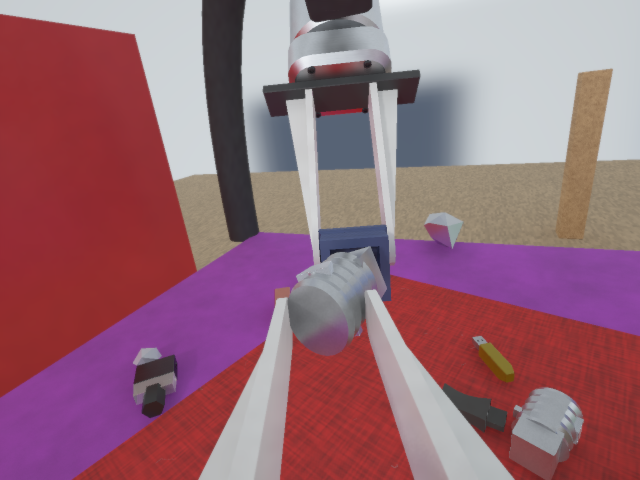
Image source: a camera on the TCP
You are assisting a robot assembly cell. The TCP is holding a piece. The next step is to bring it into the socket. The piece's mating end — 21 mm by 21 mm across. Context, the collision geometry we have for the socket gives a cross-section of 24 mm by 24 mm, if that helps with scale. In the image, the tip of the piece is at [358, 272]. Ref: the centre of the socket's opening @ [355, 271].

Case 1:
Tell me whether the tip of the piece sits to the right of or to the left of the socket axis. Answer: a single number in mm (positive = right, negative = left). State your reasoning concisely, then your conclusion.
Tip at [358, 272], socket at [355, 271]
Gap along the axis ≈ 8.0 mm
Pushed straight in, it lands at [357, 266]
Its miss has a component of 2.8 px right
Scale that way ≈ 2.05 px/mm
Offset = 2.8 / 2.05 = 1.4 mm
So: +1.4

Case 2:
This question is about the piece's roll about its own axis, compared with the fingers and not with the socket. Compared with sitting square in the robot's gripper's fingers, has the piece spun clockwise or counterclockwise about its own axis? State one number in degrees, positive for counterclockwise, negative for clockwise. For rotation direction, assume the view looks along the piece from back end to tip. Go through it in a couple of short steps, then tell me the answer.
Across its tip, its midline runs from [351, 252] to [366, 291]
Square in the fingers, that would run from [357, 251] to [360, 291]
So it's rolled about 19° counterclockwise
So: +19

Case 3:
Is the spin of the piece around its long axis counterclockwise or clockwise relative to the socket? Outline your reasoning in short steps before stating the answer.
Across its tip, its midline runs from [351, 252] to [366, 291]
Matched to the socket, that would run from [357, 251] to [360, 291]
So it's rolled about 19° counterclockwise
So: counterclockwise

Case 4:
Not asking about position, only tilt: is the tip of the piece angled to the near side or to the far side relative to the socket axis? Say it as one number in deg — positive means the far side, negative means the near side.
-1

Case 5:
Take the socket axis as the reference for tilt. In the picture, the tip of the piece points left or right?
right

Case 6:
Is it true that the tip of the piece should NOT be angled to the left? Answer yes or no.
no

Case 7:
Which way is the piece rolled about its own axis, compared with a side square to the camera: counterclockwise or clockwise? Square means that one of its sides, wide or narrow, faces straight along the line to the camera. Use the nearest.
clockwise

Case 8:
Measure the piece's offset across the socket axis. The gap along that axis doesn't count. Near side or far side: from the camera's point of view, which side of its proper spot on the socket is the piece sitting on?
Near side

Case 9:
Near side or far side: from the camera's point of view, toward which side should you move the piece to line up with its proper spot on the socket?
Far side
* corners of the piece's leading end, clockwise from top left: [332, 258], [370, 246], [386, 286], [348, 295]
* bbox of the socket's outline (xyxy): [329, 246, 381, 295]
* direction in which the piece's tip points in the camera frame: [0.41, -0.28, 0.87]
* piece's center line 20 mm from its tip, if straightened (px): [361, 287]
